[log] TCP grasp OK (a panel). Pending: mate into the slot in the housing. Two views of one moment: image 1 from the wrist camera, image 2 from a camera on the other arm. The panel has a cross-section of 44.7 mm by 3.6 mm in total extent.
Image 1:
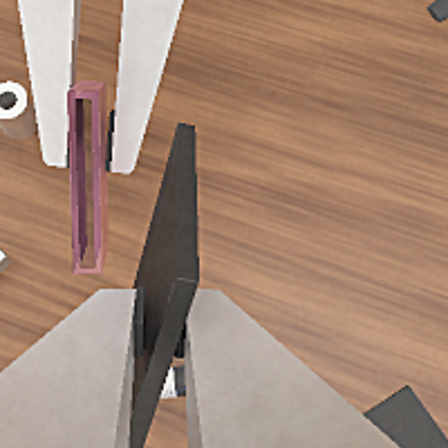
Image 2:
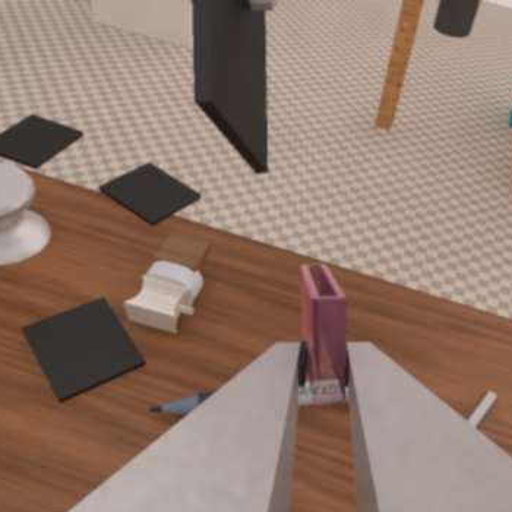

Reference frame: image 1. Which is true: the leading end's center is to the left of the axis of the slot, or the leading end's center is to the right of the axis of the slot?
right
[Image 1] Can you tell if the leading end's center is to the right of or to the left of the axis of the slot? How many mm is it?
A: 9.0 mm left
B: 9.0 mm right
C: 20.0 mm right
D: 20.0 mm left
C
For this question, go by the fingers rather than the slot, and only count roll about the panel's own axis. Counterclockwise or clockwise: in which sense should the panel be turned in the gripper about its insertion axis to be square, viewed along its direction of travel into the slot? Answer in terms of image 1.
Counterclockwise
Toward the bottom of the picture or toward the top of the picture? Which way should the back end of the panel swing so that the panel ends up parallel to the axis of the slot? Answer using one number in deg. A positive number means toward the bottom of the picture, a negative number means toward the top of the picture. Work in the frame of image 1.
-17
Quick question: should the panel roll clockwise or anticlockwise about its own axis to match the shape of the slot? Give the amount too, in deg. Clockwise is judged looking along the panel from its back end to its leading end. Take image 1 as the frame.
anticlockwise, 13°
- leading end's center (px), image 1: [160, 215]
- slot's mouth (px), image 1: [85, 186]
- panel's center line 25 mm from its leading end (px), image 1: [157, 282]
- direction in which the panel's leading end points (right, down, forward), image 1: [0.03, -0.61, 0.79]
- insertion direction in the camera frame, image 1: [0.00, -0.35, 0.94]
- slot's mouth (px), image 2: [320, 278]
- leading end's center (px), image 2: [237, 144]
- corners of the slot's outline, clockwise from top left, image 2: [307, 265], [320, 264], [337, 296], [319, 296]
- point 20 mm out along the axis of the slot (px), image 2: [319, 201]
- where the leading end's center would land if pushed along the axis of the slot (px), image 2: [245, 280]
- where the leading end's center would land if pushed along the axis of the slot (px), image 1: [161, 182]
